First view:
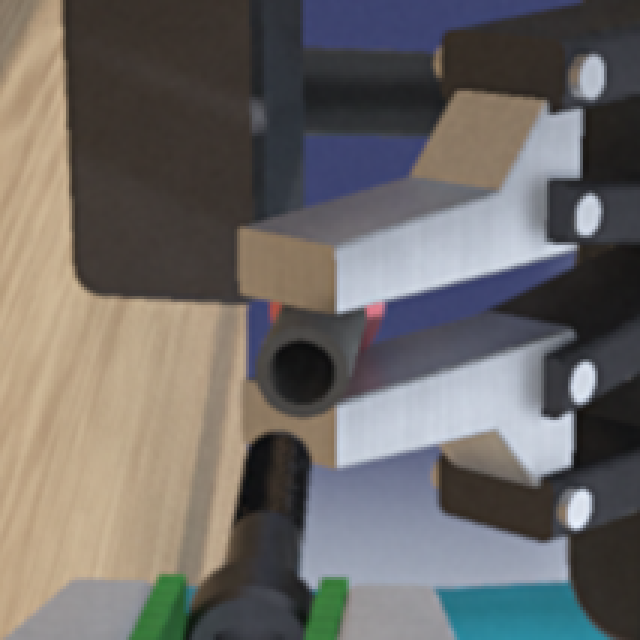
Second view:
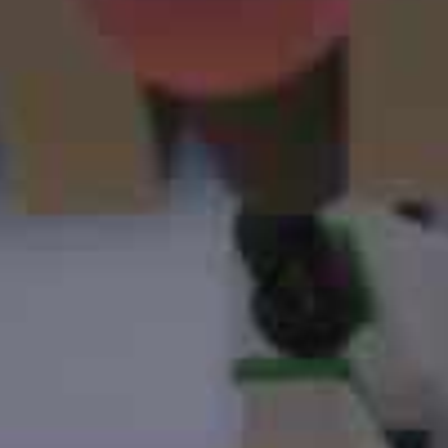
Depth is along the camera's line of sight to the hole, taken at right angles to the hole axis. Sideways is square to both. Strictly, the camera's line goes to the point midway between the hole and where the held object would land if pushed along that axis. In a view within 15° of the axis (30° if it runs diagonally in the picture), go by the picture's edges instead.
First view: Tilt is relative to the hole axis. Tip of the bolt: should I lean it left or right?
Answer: Right.
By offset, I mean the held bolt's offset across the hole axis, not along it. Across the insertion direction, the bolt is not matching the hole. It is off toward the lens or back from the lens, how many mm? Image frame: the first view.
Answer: Back from the lens, 3 mm.
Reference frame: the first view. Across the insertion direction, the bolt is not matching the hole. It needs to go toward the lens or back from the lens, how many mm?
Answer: Toward the lens, 3 mm.
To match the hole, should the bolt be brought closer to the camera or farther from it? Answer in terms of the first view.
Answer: Closer
